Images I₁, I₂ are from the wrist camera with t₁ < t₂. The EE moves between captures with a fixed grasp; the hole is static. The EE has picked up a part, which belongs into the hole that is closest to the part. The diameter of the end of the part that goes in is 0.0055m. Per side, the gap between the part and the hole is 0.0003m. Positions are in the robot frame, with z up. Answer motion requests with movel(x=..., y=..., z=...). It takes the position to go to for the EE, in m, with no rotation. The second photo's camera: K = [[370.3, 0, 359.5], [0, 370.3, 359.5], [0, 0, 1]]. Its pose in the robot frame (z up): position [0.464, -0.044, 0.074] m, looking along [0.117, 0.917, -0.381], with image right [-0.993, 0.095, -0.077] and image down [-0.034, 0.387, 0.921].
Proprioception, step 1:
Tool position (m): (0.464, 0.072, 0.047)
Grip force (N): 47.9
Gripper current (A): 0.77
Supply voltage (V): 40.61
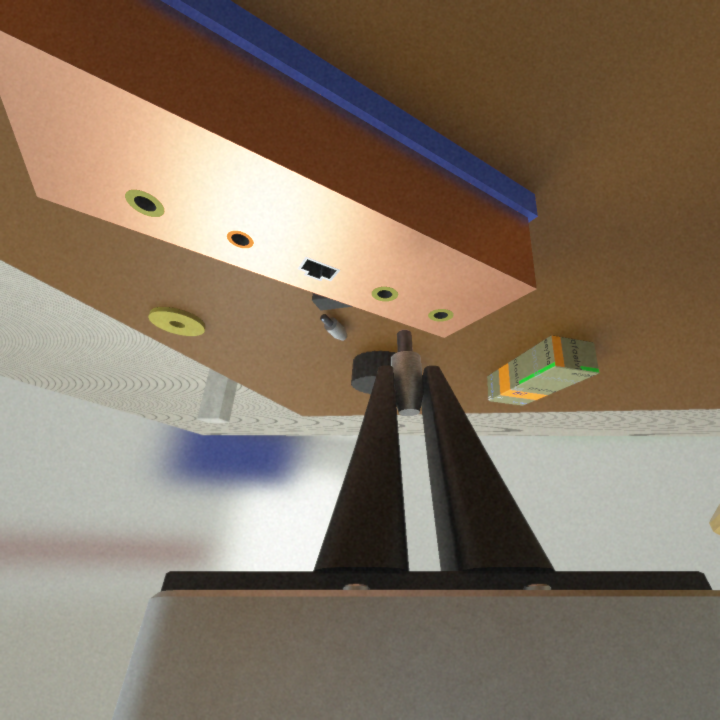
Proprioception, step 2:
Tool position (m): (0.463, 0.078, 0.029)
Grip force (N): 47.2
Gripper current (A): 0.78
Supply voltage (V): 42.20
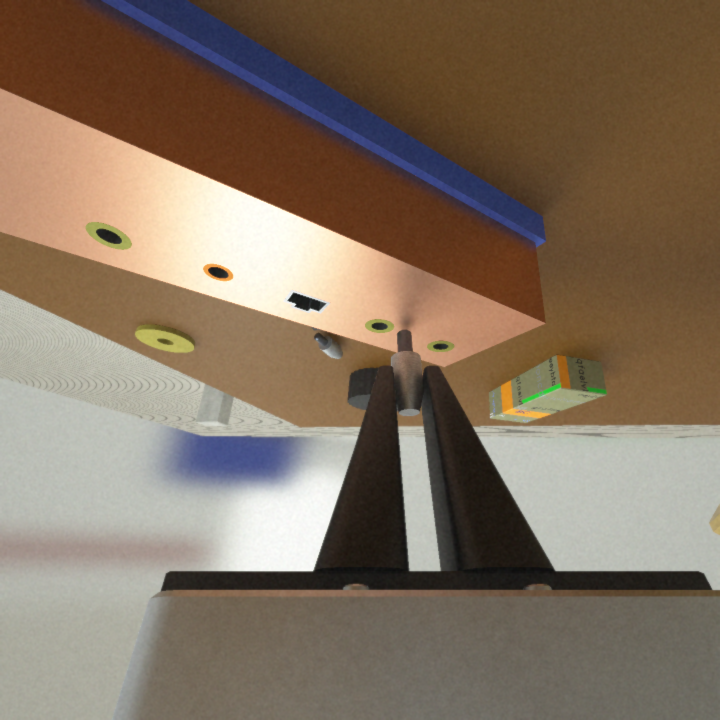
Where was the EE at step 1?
(0.464, 0.072, 0.047)
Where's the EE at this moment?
(0.463, 0.078, 0.029)
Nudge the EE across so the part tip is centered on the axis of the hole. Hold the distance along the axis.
movel(x=0.472, y=0.076, z=0.029)
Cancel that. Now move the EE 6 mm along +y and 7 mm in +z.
movel(x=0.463, y=0.084, z=0.036)
